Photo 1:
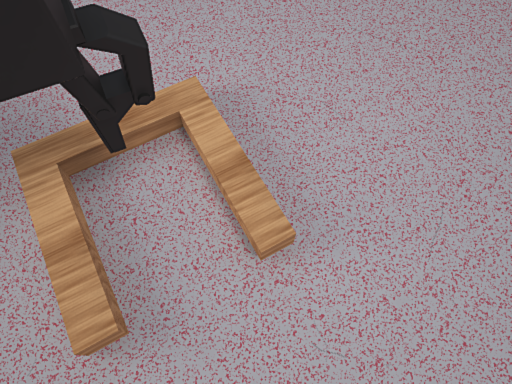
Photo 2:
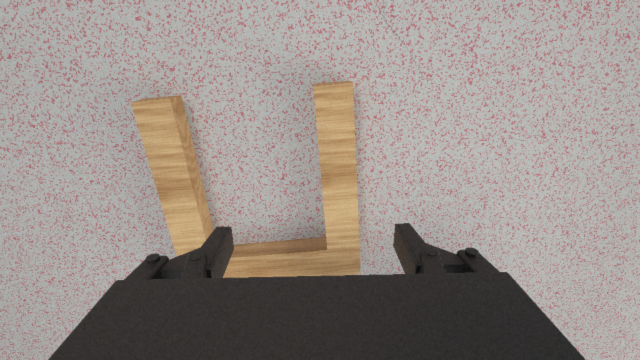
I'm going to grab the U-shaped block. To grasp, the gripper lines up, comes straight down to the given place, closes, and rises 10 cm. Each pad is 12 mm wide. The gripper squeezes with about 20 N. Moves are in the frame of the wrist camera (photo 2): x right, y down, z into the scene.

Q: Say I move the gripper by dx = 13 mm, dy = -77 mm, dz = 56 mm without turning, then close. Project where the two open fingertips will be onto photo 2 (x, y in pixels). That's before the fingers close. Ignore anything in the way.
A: (278, 96) and (393, 95)

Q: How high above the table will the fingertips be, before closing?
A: 11 mm

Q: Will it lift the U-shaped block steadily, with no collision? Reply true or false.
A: true

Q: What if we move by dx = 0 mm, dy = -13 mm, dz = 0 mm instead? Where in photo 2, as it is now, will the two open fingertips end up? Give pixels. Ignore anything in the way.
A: (231, 207) and (392, 204)

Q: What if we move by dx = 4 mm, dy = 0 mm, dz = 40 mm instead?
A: (259, 224) and (384, 222)

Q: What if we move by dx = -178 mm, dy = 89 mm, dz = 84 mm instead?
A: (14, 342) and (117, 339)
